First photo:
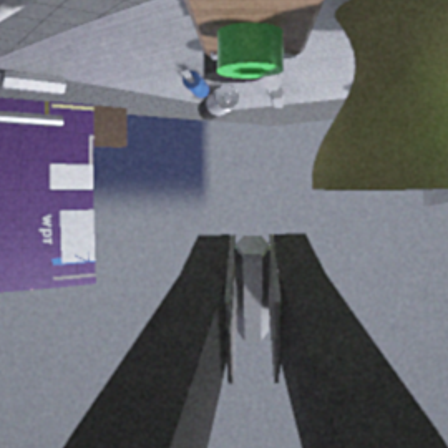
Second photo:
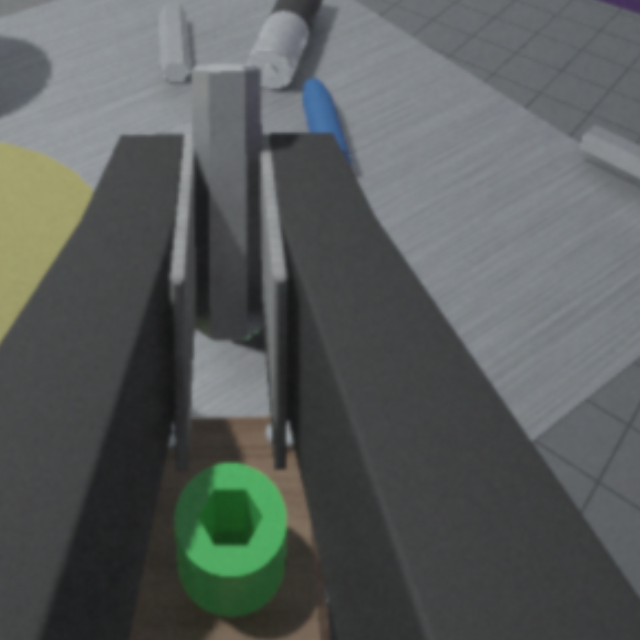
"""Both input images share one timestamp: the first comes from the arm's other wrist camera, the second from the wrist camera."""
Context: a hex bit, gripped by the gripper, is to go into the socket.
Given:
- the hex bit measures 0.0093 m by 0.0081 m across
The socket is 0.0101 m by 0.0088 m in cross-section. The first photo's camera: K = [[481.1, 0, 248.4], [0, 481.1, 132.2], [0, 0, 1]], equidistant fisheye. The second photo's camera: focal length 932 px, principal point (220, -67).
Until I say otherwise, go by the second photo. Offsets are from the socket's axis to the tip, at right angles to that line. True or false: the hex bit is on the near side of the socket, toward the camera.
True
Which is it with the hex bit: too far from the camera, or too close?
Too close to the camera, 2.8 mm.
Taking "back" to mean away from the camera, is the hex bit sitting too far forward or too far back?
too far forward
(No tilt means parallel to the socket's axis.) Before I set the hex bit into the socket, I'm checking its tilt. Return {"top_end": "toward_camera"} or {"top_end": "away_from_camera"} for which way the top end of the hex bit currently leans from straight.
{"top_end": "away_from_camera"}
